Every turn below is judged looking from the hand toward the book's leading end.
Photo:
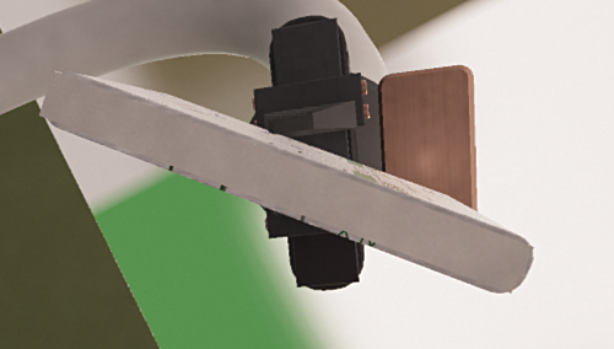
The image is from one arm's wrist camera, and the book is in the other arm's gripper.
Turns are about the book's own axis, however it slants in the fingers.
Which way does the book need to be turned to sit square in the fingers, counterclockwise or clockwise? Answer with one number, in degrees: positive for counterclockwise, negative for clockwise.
-27.5
